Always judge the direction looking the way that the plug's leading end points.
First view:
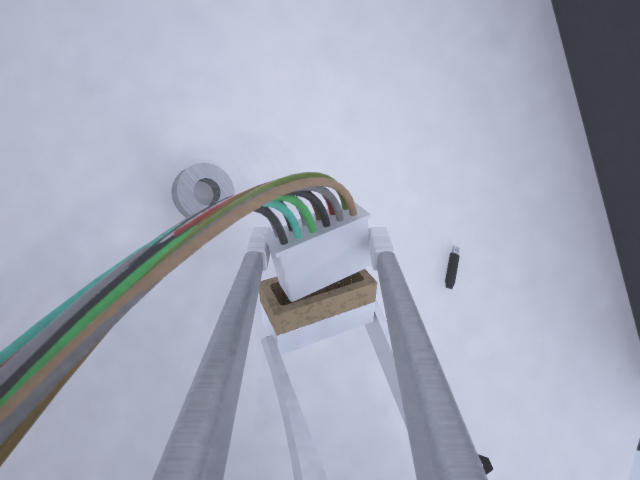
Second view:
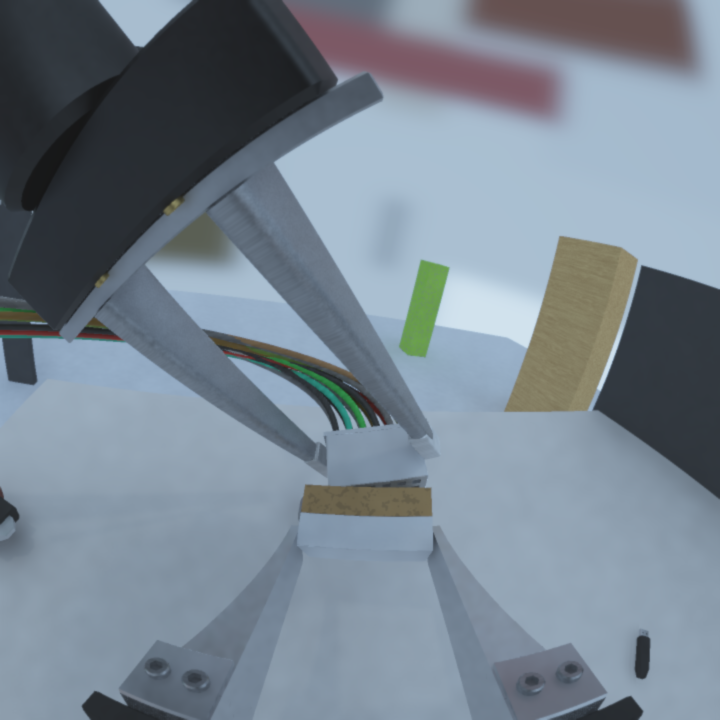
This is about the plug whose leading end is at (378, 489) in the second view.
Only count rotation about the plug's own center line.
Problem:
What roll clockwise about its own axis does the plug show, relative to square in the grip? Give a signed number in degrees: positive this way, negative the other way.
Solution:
-26

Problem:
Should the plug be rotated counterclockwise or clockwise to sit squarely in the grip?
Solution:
clockwise
